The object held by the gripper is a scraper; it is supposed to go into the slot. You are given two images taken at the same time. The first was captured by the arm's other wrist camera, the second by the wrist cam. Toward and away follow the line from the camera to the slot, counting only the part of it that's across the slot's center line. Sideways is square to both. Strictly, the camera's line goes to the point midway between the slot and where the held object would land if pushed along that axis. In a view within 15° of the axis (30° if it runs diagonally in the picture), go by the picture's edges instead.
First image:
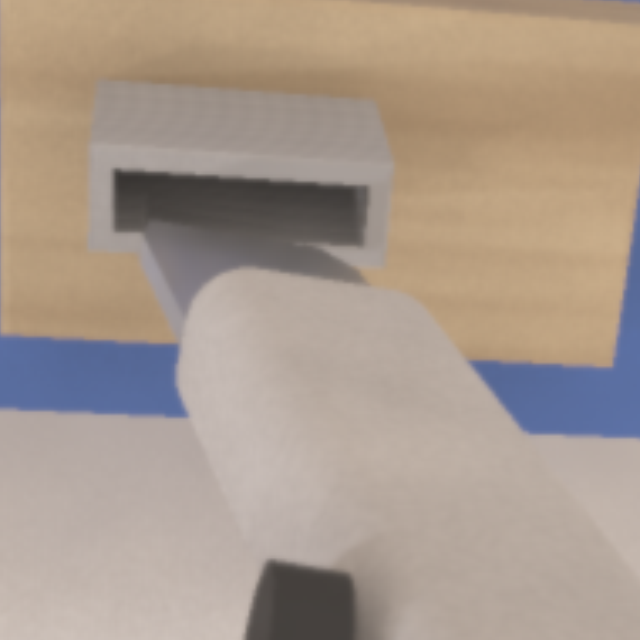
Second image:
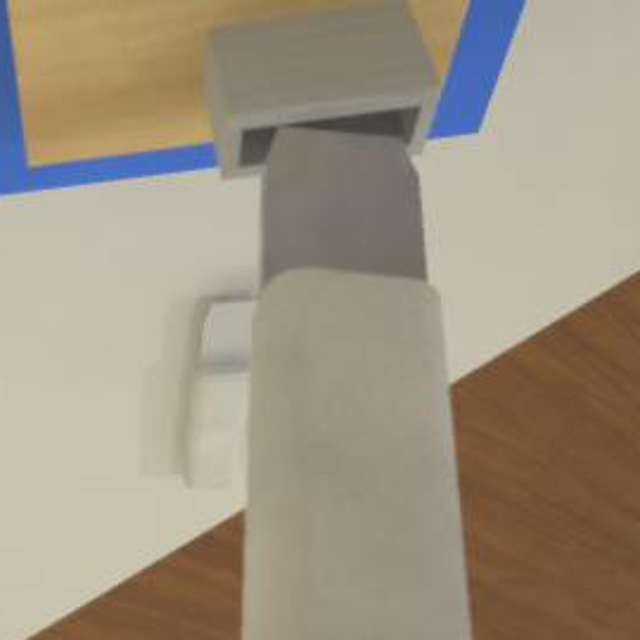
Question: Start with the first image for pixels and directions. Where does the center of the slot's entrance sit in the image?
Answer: (241, 208)

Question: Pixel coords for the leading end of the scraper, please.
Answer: (234, 239)

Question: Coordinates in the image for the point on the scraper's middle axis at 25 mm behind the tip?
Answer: (289, 328)

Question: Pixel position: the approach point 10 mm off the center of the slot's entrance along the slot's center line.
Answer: (244, 244)

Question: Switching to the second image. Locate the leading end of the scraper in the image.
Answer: (337, 135)

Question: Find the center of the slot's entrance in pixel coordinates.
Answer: (327, 137)

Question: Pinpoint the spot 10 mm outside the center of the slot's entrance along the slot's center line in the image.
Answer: (340, 183)

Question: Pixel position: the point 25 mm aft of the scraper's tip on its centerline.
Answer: (341, 268)

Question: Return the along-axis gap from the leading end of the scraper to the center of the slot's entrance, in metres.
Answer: 0.0028

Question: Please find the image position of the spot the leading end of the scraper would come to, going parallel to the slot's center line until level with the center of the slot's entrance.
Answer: (334, 123)

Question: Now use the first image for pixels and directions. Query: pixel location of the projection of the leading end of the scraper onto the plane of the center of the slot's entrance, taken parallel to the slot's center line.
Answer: (234, 229)

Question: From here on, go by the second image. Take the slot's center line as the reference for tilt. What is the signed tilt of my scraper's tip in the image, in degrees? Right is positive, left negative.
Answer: 9°

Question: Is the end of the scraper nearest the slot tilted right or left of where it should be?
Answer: right

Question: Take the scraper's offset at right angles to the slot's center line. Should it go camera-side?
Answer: No.

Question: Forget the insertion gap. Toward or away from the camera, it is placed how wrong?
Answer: Too much toward the camera

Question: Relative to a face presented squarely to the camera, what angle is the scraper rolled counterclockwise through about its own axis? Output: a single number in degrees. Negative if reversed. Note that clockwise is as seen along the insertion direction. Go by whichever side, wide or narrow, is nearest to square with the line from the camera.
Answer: -20

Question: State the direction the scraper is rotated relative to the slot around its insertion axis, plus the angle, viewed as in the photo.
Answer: clockwise, 9°

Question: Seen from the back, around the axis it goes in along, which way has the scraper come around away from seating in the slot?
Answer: Clockwise

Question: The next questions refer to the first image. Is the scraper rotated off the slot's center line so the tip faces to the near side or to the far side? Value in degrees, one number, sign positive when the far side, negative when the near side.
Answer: +1
